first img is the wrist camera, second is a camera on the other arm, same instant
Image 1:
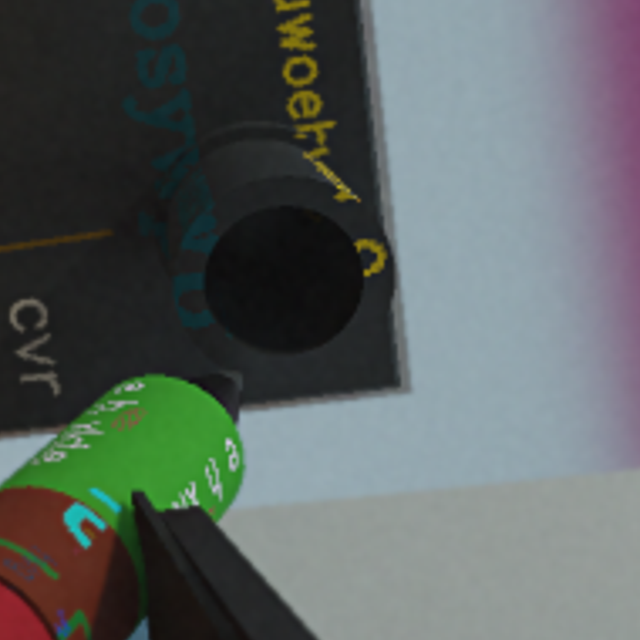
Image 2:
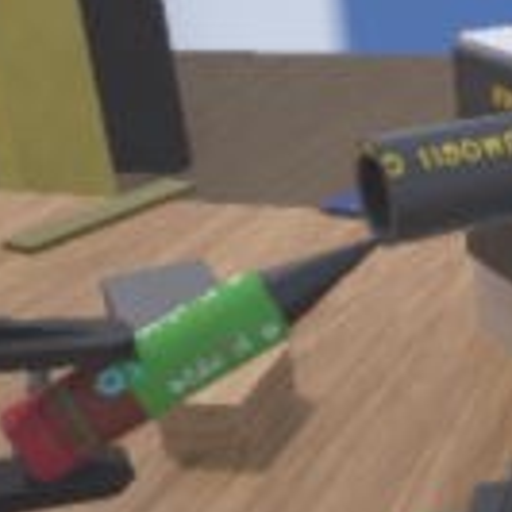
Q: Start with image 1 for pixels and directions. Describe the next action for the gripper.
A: Swing the held marker's rear end 19° right and 3° toward the top of the picture, pivoting on its leading end. Move the held marker 0.0052 m right and 0.0118 m toward the top of the picture. Then push it straight in.
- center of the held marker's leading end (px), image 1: [235, 377]
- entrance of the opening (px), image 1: [282, 281]
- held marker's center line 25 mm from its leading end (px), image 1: [173, 442]
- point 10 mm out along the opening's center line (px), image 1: [290, 298]
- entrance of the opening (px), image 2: [374, 194]
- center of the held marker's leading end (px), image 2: [380, 239]
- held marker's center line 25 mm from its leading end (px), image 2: [285, 294]
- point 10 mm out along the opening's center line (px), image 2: [335, 202]
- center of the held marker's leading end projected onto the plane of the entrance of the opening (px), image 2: [395, 235]
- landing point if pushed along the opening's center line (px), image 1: [233, 369]
